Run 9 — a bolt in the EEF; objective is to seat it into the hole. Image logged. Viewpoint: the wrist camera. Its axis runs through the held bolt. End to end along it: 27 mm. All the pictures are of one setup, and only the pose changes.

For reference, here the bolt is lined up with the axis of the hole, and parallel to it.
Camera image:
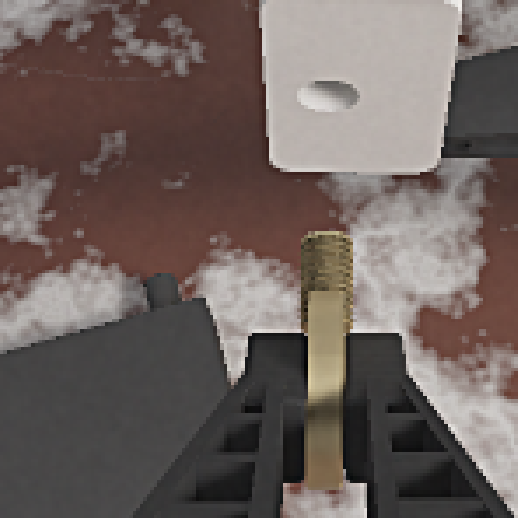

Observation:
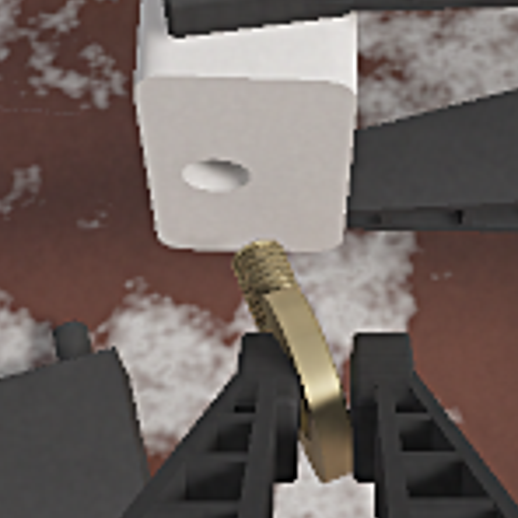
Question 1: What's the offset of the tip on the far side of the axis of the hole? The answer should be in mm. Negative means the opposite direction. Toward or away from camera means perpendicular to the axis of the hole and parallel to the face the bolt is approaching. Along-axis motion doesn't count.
+8.8

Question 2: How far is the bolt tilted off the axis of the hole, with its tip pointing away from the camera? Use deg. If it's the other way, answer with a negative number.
+10
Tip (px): (256, 254)

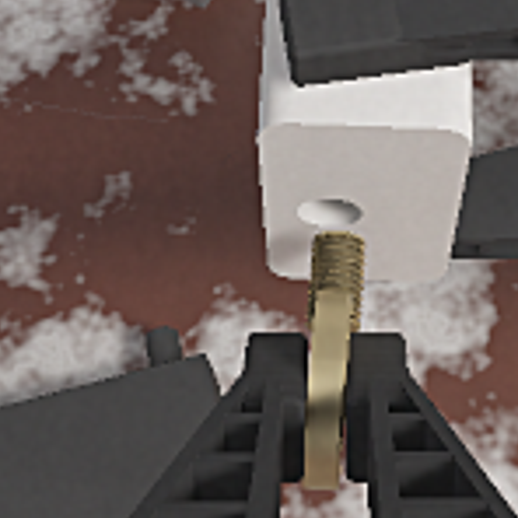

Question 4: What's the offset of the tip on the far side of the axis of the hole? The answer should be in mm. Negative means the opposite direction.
+1.6

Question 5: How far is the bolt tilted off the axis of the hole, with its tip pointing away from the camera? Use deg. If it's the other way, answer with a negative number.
-1
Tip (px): (339, 240)

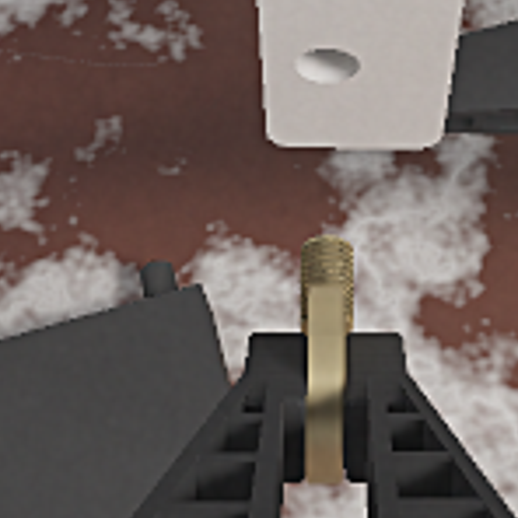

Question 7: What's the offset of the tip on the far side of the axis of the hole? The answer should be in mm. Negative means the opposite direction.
+9.4

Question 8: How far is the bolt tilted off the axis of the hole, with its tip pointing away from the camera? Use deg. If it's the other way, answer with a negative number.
+9
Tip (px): (327, 249)

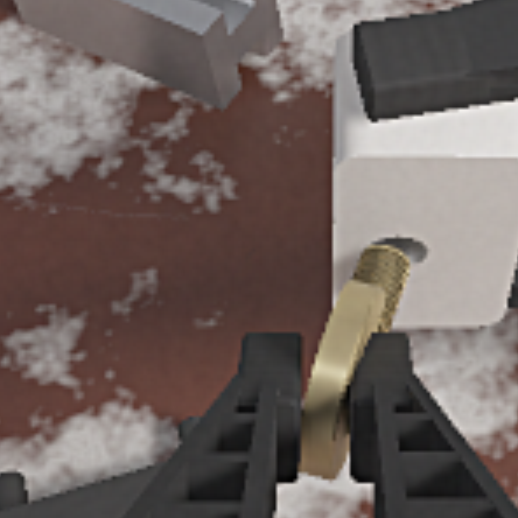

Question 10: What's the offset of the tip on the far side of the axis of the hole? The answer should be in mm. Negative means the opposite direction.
0.0

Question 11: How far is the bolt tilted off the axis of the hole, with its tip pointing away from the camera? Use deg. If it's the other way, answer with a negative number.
+13
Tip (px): (386, 261)

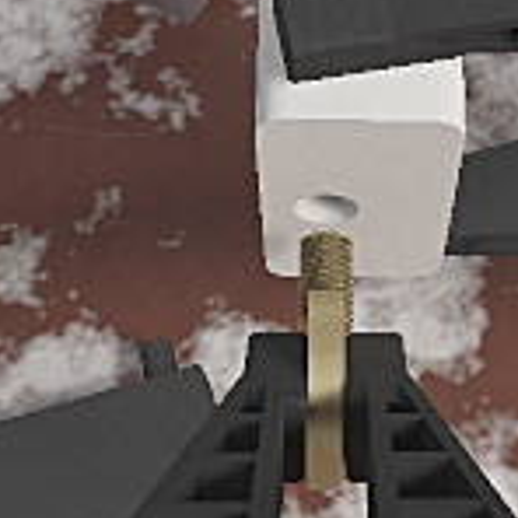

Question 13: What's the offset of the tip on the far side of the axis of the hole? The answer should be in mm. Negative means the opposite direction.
-0.1

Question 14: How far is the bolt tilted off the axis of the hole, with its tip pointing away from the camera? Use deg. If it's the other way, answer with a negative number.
0
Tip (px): (326, 241)

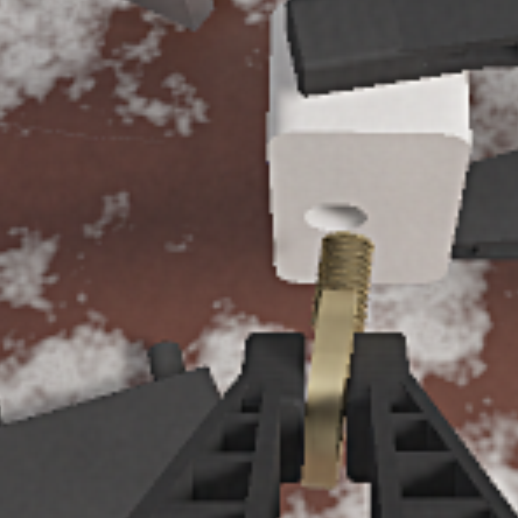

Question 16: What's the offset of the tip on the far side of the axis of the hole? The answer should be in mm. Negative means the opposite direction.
-4.8

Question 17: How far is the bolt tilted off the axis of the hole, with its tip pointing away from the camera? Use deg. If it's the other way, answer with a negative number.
+1
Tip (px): (348, 242)

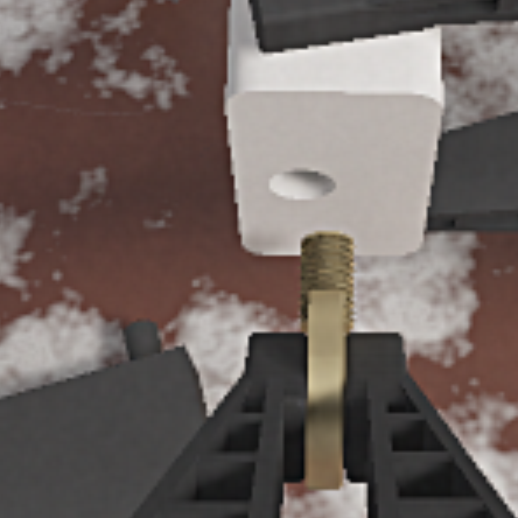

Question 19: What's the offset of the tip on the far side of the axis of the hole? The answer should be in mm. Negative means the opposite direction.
+4.4

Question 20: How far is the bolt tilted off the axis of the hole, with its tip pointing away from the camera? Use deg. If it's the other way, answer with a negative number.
0
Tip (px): (327, 240)
